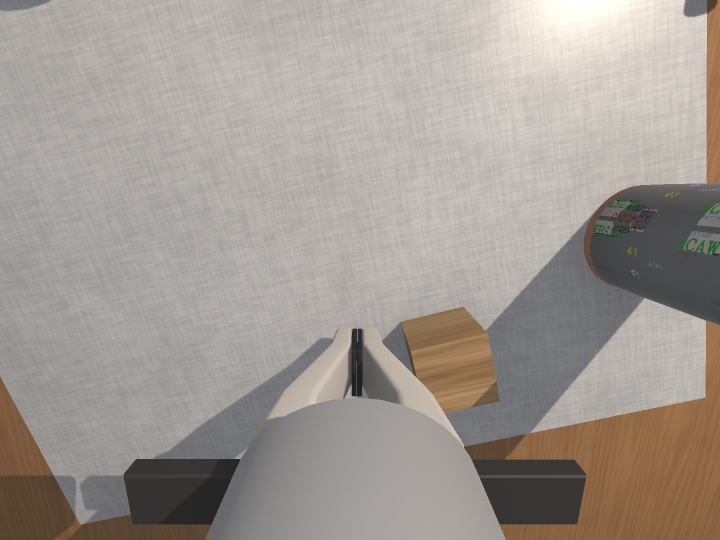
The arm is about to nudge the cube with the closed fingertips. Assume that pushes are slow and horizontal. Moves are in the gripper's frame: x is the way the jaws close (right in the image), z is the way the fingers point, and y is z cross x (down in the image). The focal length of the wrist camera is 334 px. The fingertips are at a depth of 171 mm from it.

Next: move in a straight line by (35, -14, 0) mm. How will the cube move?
It slides, and turns clockwise by about 45° (seen from above).
